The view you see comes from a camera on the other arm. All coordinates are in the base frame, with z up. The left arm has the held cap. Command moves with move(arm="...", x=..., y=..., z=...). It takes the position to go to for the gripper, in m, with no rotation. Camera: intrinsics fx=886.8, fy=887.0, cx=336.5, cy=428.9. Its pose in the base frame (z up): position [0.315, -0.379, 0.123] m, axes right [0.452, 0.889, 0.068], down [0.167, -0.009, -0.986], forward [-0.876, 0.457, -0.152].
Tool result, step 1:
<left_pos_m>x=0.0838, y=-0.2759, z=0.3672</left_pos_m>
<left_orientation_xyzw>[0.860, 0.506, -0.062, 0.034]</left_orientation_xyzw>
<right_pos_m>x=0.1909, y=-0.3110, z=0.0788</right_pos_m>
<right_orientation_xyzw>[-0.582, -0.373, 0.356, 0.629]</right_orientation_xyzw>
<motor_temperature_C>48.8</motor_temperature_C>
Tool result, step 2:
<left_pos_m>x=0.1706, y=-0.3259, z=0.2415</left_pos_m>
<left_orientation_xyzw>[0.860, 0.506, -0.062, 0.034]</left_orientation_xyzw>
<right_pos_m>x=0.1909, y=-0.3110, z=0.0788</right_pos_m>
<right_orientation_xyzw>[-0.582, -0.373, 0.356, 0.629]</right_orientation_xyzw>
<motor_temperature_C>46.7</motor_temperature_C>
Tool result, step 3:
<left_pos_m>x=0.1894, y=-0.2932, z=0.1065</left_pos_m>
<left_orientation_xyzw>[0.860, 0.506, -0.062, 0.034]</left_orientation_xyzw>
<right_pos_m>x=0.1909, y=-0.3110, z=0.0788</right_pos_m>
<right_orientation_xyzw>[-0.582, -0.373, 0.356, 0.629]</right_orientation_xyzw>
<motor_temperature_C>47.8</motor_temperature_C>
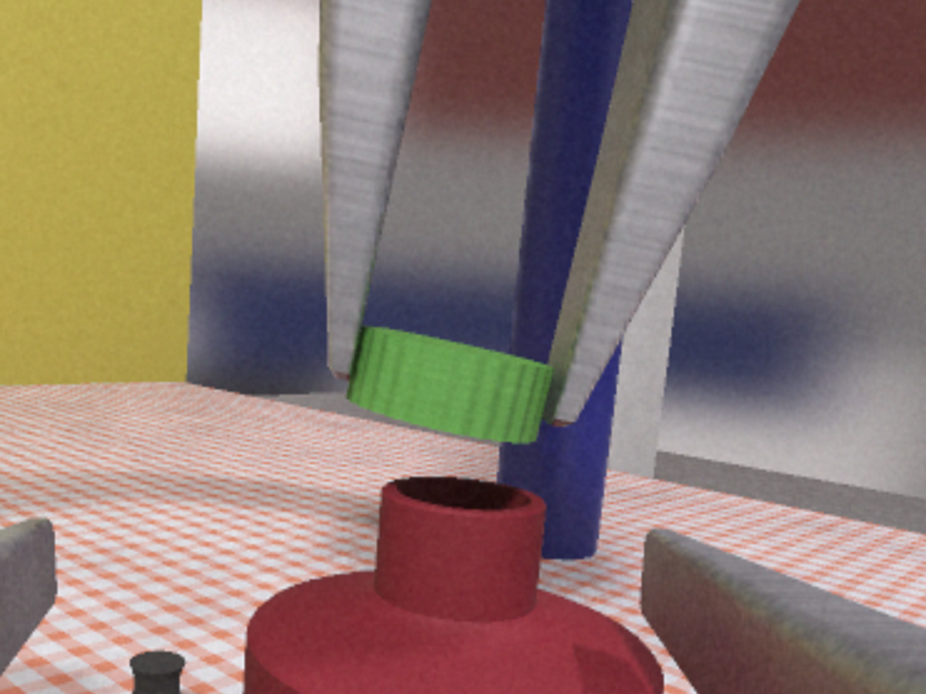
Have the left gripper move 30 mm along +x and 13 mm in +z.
move(arm="left", x=0.2194, y=-0.2932, z=0.1195)

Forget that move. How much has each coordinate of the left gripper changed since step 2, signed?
x=0.0188, y=0.0327, z=-0.1350
